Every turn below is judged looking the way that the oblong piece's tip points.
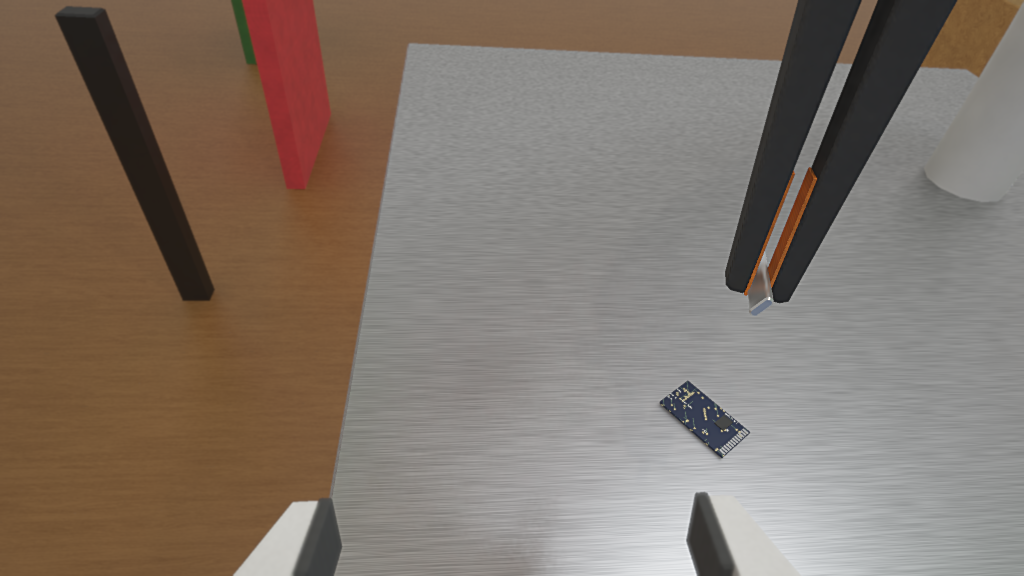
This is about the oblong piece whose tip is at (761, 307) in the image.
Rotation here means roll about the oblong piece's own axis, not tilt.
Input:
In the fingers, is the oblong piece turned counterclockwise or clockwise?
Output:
Counterclockwise
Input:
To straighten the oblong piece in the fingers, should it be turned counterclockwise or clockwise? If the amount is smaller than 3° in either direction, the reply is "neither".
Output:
Clockwise
